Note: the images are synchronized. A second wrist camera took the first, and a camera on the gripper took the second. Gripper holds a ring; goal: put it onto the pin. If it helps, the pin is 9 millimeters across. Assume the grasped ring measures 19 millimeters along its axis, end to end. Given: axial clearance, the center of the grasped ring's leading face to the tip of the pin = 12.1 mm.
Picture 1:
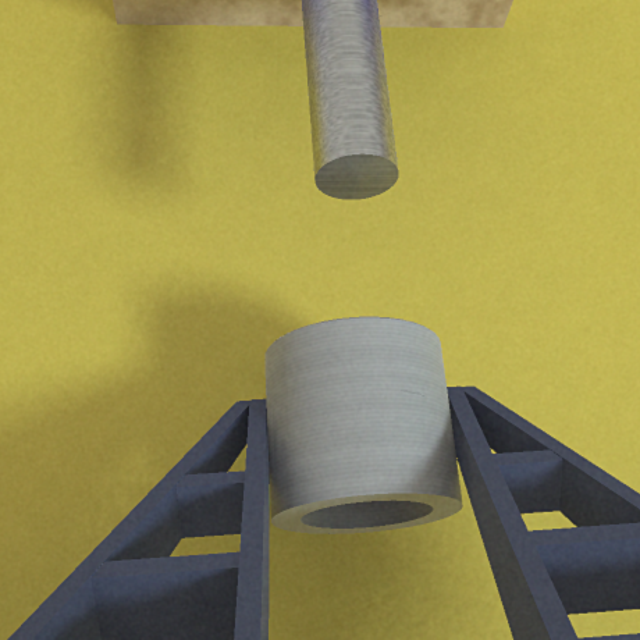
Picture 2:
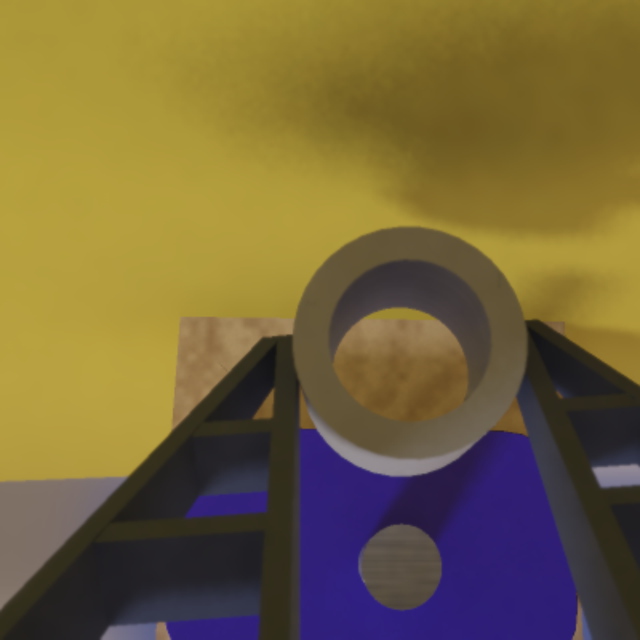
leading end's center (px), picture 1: (352, 351)
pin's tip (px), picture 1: (356, 177)
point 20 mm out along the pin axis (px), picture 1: (374, 353)
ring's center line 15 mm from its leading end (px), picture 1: (363, 476)
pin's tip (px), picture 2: (401, 566)
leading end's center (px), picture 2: (400, 374)
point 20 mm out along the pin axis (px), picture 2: (412, 568)
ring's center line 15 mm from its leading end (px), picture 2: (407, 347)
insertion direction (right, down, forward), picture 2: [-0.02, 0.35, 0.94]
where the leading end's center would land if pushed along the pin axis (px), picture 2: (395, 391)
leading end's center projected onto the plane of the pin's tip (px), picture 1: (344, 261)
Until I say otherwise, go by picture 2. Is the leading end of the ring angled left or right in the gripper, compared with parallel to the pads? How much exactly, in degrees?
0°
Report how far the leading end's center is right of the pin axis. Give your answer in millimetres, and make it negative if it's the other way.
-0.6
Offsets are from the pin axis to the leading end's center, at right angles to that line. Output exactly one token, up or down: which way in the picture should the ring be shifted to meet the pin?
down
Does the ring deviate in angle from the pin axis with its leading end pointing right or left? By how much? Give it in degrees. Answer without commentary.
0°
